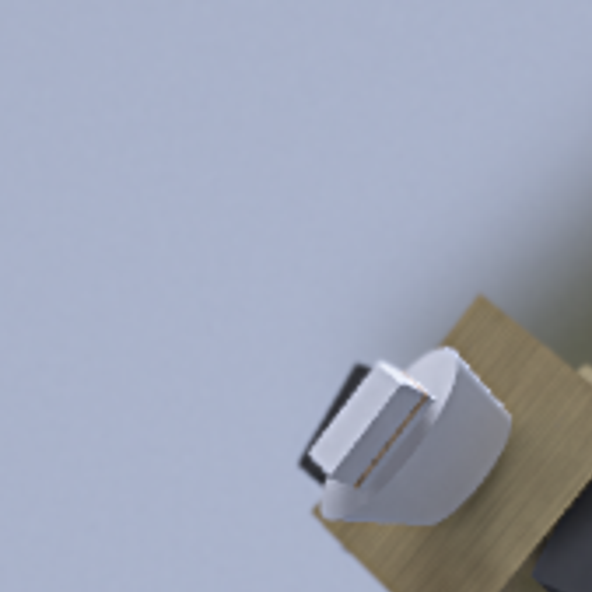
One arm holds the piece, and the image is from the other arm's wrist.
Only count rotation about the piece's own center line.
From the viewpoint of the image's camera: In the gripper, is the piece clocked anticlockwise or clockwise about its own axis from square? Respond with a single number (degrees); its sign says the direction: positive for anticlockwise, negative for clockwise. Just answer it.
-16

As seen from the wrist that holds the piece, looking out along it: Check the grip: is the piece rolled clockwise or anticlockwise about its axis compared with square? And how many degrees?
16° anticlockwise

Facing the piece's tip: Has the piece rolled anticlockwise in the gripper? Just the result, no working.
no

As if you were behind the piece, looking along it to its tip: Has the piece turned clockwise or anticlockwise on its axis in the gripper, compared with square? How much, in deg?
16° anticlockwise
